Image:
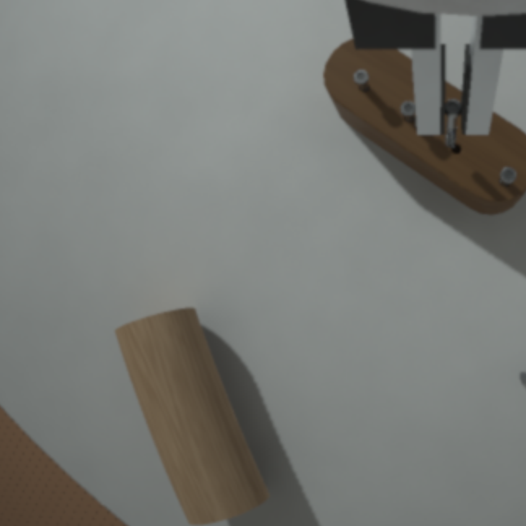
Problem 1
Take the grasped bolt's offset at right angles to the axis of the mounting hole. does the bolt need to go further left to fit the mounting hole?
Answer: no

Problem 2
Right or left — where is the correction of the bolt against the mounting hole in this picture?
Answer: Right

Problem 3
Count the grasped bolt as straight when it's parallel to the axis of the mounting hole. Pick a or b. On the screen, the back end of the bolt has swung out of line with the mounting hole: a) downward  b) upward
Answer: b
